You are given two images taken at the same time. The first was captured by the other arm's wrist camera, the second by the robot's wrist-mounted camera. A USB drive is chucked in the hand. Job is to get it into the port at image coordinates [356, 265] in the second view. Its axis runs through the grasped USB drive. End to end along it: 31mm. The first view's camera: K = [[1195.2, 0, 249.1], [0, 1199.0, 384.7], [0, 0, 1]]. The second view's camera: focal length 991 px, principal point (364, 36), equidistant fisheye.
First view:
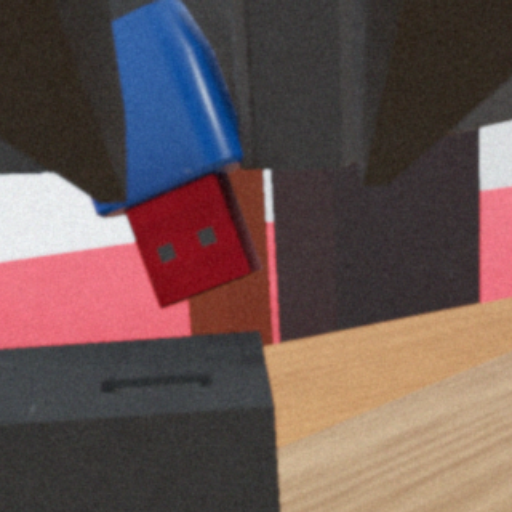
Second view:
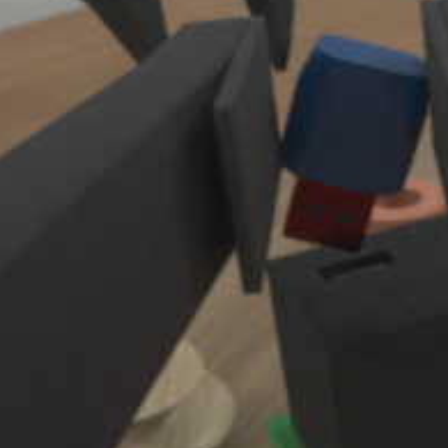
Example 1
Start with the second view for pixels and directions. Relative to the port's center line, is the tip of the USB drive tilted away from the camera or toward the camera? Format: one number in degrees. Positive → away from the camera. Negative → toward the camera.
8
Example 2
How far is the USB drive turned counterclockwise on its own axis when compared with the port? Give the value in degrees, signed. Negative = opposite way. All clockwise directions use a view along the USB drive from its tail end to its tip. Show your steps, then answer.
Across its tip, its midline runs from (282, 229) to (359, 246)
Matched to the port, that would run from (284, 237) to (357, 238)
So it's rolled about 21° clockwise
Answer: -21
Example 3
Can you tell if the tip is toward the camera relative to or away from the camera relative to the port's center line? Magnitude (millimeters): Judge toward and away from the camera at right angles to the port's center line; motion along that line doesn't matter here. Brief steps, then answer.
The second view: tip at (321, 238), port at (356, 265)
The first view: tip at (211, 290), port at (156, 383)
Let g be the gap along the axis, d the offset away from the second view's camera, and s the offset to the right in the second view
s ≈ -5.0 mm
In the second view it looks 4.7 mm out along the axis: 0.89 g + 0.46 d + 0.01 s = 4.7
In the first view it looks 9.9 mm out along the axis: 0.96 g - 0.27 d + 0.1 s = 9.9
Solving: g = 8.9 mm, d = -6.9 mm
Answer: Toward, 6.9 mm
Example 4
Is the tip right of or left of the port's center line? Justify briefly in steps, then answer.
Tip at (321, 238), port at (356, 265)
Gap along the axis ≈ 9.0 mm
Pushed straight in, it lands at (327, 289)
Its miss has a component of 31.9 px left
Scale that way ≈ 6.33 px/mm
Offset = 31.9 / 6.33 = 5.0 mm
Answer: Left
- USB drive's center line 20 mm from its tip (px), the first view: (150, 123)
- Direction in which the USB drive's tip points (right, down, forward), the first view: [0.35, 0.94, 0.06]
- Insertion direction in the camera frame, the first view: [0.06, 0.95, 0.29]
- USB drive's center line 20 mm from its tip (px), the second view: (354, 124)
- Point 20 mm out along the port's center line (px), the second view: (343, 150)
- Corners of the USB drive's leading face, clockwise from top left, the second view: (283, 221), (359, 238), (359, 254), (281, 237)
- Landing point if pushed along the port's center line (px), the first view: (217, 366)
